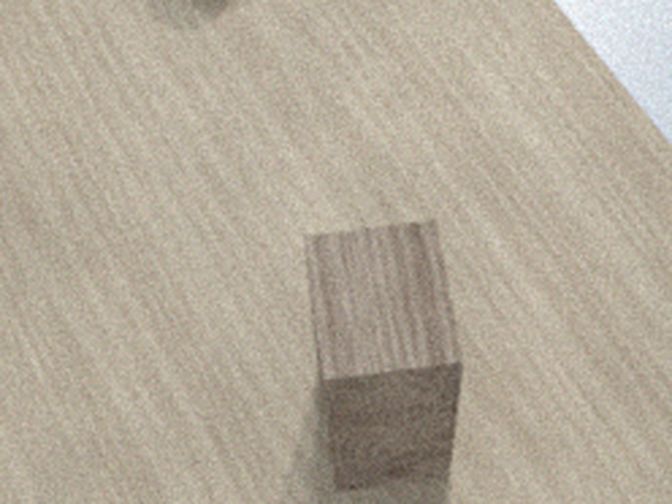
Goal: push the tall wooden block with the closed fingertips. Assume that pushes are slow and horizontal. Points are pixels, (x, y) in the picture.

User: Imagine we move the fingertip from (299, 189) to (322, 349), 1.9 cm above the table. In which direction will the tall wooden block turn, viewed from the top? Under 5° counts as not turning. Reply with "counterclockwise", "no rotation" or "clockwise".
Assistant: counterclockwise
